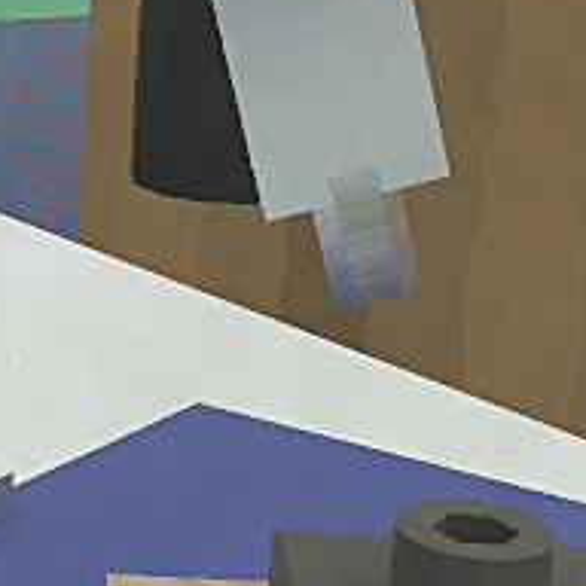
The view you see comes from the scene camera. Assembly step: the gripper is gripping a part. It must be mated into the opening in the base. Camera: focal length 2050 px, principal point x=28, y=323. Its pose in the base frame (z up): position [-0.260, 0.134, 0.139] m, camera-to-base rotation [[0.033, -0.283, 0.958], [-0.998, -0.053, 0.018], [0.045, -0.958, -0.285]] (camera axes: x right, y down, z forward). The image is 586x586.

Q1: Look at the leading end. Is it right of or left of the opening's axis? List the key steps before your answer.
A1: Leading end at x=376, y=291, opening at x=475, y=528
Gap along the axis ≈ 26.5 mm
Pushed straight in, it lands at x=354, y=525
Its miss has a component of 120.7 px left
Scale that way ≈ 9.32 px/mm
Offset = 120.7 / 9.32 = 13.0 mm
Final answer: Left
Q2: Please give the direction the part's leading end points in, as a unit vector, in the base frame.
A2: [0.00, -0.30, -0.95]
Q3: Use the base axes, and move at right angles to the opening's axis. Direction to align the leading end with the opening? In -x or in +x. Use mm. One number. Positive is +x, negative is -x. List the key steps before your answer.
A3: Move right ≈ 13.0 mm, along [-0.18, -0.98, 0.00]
Move away from the camera ≈ 3.6 mm, along [0.98, -0.18, 0.00]
x: 13.0 × -0.18 + 3.6 × 0.98 = 1.2 mm
Final answer: 1.2
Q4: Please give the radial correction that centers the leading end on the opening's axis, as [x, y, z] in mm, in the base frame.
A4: [1.1, -13.4, 0.0]
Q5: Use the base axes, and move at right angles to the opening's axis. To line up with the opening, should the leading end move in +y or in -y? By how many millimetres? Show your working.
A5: Move right ≈ 13.0 mm, along [-0.18, -0.98, 0.00]
Move away from the camera ≈ 3.6 mm, along [0.98, -0.18, 0.00]
y: 13.0 × -0.98 + 3.6 × -0.18 = -13.4 mm
Final answer: 13.4 mm -y
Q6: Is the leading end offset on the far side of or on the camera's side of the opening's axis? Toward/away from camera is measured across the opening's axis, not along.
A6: Camera's side
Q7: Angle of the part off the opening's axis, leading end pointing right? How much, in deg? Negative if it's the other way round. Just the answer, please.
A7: 17
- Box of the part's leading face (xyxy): [337, 277, 416, 306]
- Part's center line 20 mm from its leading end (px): x=335, y=110
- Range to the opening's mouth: 23.1 cm
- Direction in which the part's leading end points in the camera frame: [0.26, 0.93, 0.27]
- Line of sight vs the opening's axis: 69°
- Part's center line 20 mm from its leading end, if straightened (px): x=395, y=104
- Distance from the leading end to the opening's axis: 13.4 mm
